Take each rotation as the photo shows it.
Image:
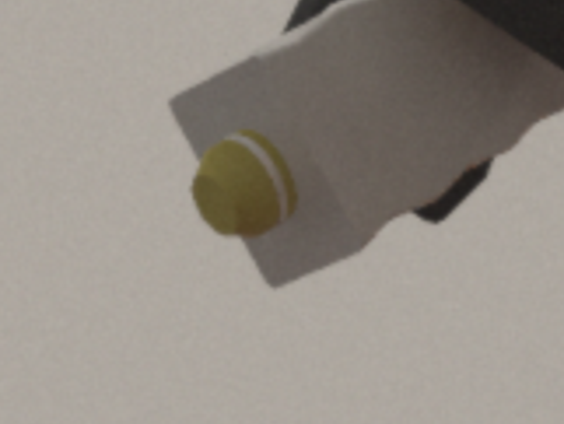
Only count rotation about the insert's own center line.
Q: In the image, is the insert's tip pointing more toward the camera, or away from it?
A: toward

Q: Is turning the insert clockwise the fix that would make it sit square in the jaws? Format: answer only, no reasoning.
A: no
